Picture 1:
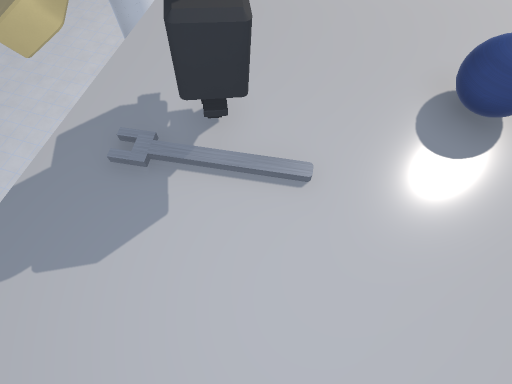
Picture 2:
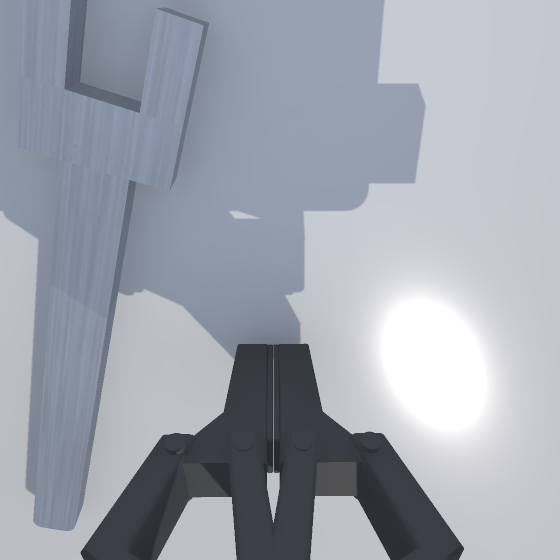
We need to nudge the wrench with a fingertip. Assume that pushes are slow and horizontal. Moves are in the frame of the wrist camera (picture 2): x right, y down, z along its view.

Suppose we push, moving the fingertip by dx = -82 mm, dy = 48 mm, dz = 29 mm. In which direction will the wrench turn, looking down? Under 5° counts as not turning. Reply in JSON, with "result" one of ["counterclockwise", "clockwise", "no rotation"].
{"result": "clockwise"}

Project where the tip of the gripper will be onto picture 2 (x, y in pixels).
(43, 482)
